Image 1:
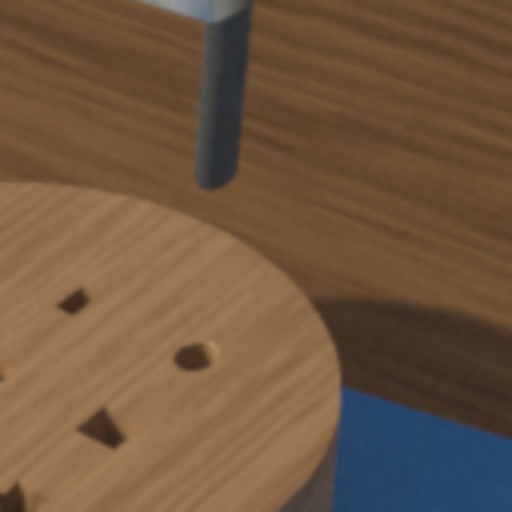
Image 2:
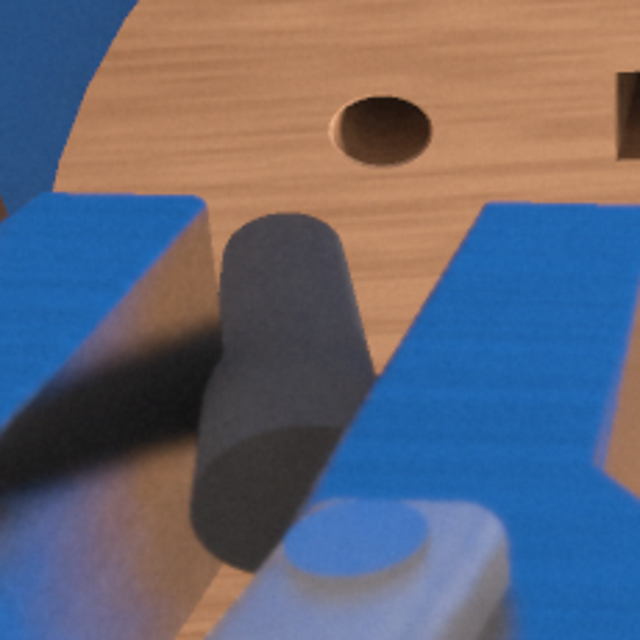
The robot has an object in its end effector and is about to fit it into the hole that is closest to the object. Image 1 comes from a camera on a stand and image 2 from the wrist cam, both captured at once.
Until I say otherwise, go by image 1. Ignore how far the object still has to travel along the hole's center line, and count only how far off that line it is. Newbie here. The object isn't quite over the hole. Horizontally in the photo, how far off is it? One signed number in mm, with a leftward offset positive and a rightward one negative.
-1 mm

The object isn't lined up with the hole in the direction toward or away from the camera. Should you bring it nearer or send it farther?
Farther

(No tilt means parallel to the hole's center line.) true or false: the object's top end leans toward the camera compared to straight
true
